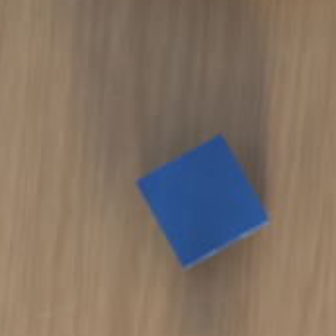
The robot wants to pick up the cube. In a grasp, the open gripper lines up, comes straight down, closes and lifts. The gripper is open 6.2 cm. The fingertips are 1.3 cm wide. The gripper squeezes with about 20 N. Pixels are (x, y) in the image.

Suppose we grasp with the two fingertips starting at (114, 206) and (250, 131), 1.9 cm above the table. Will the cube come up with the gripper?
Yes
